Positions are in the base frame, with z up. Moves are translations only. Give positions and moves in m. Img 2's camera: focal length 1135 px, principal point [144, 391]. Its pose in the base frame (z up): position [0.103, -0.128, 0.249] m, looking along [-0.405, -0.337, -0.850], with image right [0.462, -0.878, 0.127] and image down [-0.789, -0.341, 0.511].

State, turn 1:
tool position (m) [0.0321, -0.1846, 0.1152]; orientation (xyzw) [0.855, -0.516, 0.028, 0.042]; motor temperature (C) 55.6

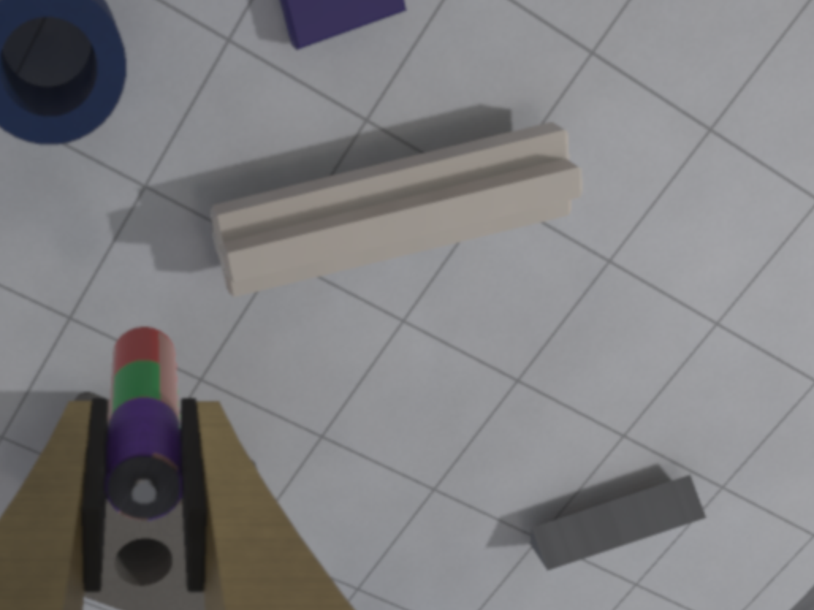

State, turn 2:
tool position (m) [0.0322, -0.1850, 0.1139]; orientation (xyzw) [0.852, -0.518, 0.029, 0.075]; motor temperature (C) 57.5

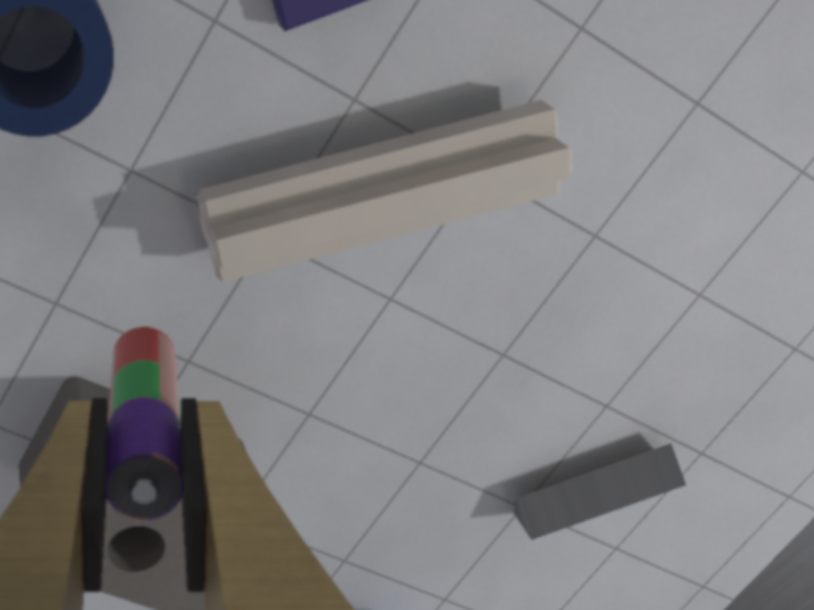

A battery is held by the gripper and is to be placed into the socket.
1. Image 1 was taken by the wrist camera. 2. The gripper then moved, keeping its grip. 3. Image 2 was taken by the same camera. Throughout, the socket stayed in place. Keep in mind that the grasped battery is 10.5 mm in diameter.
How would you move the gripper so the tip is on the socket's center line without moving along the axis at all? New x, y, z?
[-0.0076, -0.2049, 0.1139]

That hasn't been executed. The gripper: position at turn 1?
[0.0321, -0.1846, 0.1152]

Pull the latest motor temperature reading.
57.5 C
